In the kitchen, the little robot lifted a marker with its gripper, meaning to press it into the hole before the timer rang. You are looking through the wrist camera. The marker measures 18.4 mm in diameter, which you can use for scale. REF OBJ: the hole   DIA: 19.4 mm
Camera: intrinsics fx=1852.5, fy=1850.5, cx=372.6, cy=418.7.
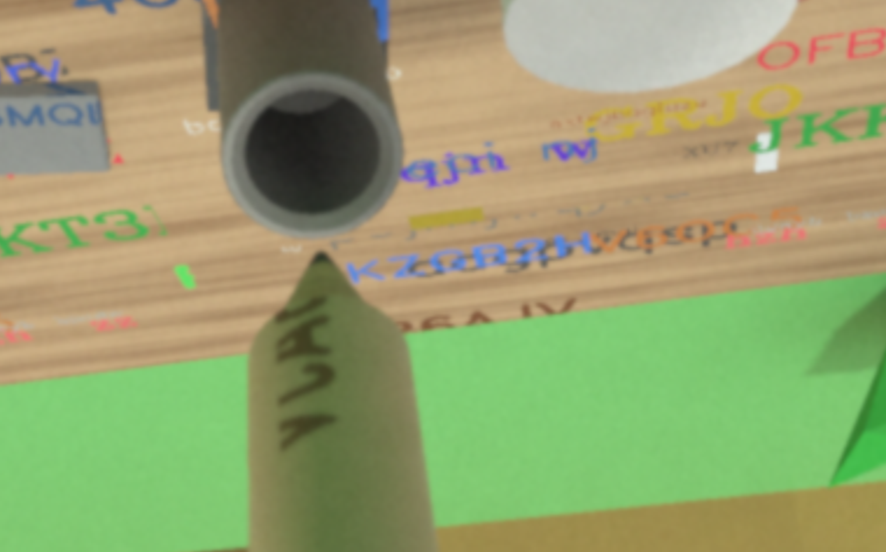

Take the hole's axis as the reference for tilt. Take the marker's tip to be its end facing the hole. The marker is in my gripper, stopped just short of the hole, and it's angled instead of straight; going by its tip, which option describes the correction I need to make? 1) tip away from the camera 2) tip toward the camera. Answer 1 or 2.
1

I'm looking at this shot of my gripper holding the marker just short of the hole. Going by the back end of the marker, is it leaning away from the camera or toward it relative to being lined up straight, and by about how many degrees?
Away from the camera, 2°

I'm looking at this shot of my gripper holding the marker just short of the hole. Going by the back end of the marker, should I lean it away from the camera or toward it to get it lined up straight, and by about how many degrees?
Toward the camera, 2°

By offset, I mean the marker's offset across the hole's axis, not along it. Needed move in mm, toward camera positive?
-3.8 mm
